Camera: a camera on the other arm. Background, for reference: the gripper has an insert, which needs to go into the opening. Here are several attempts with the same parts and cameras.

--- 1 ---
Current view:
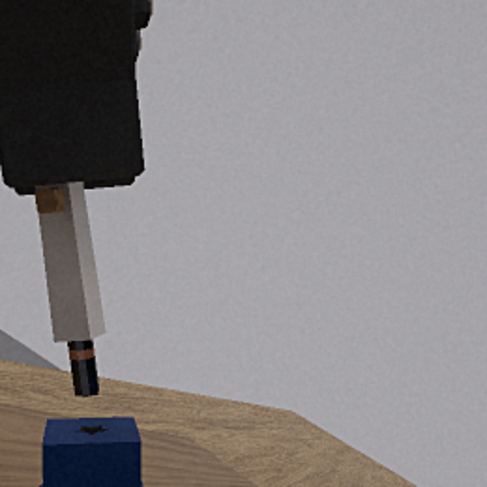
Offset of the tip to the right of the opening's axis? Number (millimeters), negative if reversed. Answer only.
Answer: -0.4
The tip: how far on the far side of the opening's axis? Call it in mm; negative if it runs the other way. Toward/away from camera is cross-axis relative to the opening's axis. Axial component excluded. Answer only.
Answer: 6.7
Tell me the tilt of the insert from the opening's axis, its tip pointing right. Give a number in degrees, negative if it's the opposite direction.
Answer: 7

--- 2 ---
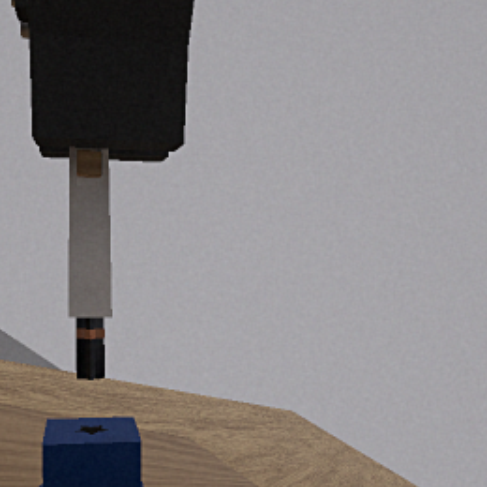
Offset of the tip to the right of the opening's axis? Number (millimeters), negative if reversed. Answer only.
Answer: -0.1
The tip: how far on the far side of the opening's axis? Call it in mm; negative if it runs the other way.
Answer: 0.0
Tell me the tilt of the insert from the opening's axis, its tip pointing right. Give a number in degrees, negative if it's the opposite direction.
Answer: 0

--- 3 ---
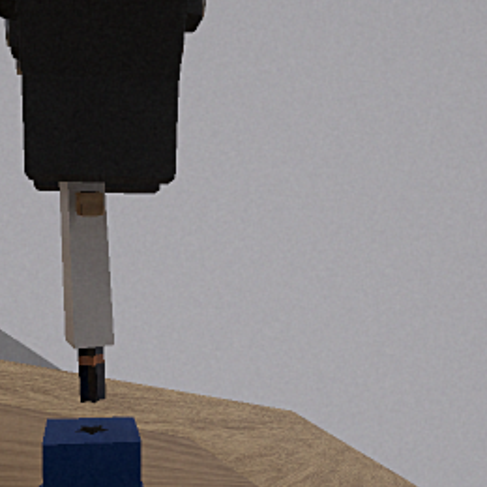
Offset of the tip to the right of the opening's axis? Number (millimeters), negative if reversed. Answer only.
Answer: 0.1
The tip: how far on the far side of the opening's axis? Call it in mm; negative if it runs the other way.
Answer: 5.0
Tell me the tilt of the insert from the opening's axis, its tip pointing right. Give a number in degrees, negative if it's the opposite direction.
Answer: 2

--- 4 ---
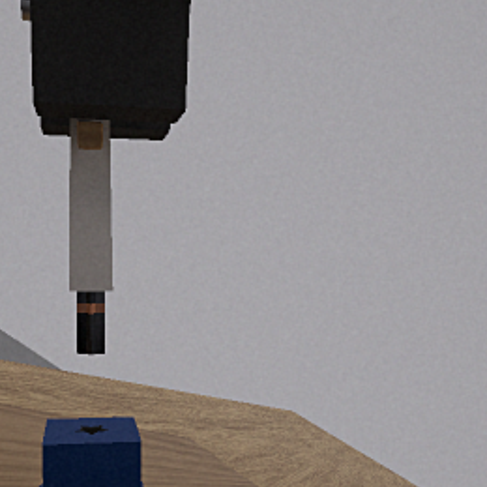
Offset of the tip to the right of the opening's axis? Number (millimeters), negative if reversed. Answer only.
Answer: 0.0
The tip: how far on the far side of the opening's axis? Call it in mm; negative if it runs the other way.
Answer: 0.0
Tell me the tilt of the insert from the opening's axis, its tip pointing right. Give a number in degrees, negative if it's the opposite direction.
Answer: 0

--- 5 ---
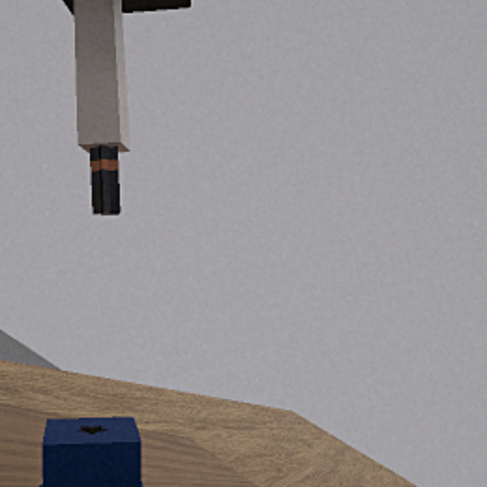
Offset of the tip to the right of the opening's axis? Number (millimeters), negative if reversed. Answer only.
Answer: 2.3
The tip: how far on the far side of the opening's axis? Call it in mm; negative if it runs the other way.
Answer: 0.1
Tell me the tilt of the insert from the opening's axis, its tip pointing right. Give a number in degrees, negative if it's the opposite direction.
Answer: 2

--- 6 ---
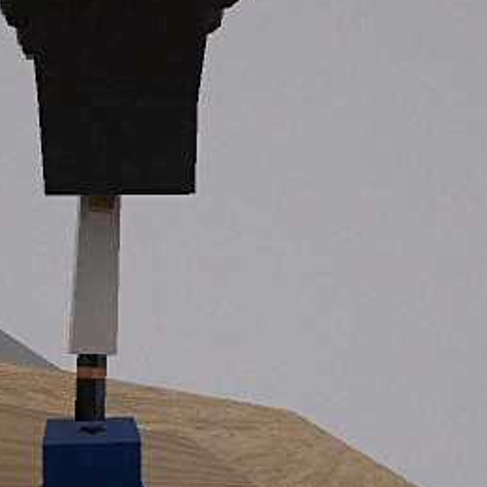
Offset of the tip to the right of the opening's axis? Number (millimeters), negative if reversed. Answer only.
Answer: -0.3
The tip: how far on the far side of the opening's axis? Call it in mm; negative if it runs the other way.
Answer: -6.4
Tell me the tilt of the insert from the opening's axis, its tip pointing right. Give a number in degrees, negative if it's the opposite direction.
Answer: -3

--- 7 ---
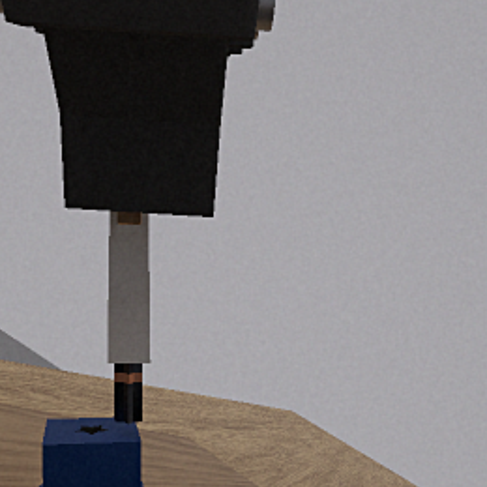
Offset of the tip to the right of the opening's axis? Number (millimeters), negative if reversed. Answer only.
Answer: 5.1
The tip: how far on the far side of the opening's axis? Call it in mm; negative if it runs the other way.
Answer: -1.1
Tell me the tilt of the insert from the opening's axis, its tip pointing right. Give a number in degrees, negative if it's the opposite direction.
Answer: 0

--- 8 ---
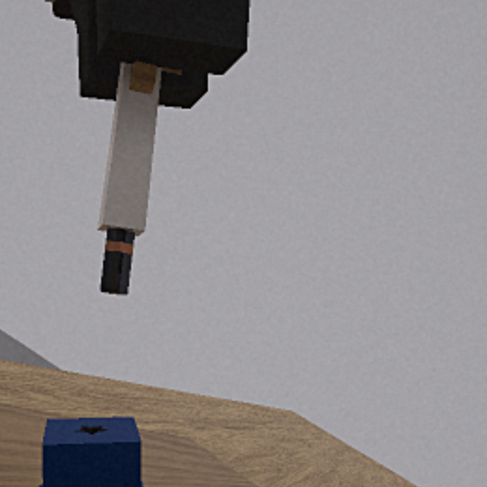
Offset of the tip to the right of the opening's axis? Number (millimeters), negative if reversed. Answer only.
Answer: 3.0
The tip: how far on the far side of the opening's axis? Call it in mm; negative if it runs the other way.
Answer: 0.1
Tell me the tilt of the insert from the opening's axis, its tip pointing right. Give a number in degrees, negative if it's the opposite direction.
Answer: -7
